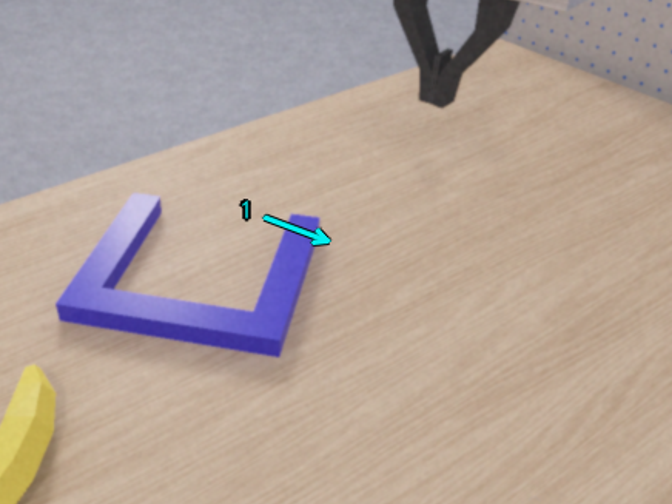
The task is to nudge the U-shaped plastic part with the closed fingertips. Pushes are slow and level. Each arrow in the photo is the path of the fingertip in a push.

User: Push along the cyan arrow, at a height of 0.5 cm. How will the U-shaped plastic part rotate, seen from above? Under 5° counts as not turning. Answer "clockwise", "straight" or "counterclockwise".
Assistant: clockwise

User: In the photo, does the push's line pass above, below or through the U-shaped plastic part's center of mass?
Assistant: Above it

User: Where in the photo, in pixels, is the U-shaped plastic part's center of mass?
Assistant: [191, 279]

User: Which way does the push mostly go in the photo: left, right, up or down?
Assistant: right
